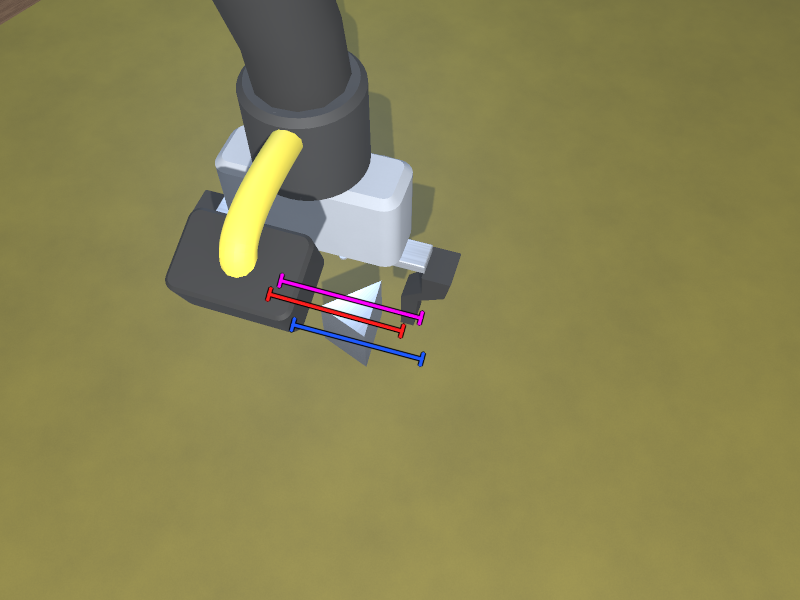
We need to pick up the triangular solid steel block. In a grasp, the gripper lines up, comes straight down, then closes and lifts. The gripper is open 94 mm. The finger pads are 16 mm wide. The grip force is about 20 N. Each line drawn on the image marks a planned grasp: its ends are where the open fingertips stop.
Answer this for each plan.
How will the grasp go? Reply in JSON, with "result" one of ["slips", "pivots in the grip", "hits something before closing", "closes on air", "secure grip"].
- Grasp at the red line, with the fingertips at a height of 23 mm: {"result": "secure grip"}
